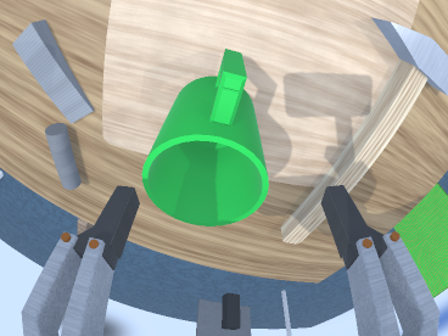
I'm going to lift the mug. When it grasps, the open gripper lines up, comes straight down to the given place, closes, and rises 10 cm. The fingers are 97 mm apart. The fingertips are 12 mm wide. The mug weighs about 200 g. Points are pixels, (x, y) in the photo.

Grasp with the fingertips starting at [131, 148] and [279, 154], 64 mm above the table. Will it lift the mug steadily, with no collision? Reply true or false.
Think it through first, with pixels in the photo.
Way in: clear.
The fingers overlap it by 26 mm from their tips.
Width at the pads: 71 mm
Once gripped, the pads press on it head-on.
Weight: about 200 g
Center of mass: [212, 132], 2 mm horizontally from the middle of where it's gripped
The pads can hold that.
Answer: true
